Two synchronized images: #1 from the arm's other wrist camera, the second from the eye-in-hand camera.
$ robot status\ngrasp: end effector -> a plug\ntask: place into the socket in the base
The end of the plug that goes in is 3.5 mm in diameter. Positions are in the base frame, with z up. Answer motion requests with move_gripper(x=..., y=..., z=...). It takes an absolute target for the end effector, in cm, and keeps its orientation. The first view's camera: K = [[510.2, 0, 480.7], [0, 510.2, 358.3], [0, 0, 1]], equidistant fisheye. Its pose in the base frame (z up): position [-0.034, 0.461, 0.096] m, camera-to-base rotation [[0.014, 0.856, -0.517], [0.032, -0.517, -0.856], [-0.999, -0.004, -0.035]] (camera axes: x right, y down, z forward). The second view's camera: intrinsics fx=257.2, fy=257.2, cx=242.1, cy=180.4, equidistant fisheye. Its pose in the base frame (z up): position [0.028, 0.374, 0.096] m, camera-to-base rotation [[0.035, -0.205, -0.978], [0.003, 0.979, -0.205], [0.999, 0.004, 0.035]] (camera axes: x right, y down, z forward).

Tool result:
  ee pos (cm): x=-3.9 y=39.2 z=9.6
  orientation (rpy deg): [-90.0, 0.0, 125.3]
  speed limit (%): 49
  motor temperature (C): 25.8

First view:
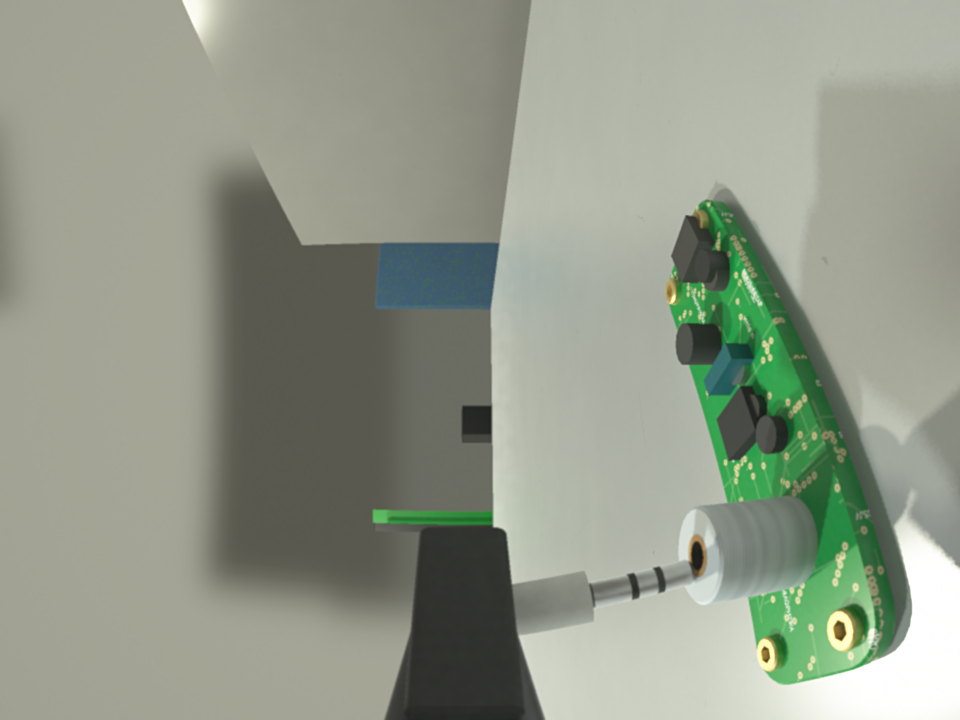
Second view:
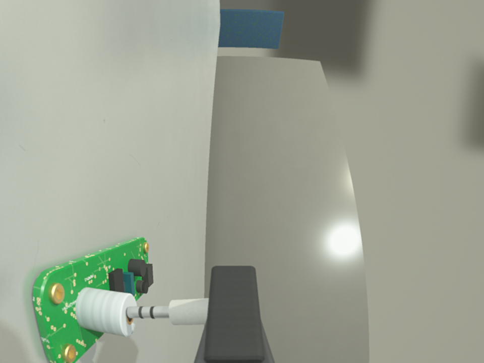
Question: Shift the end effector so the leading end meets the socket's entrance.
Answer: move_gripper(x=-4.1, y=39.4, z=9.6)
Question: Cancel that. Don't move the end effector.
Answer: move_gripper(x=-3.9, y=39.2, z=9.6)
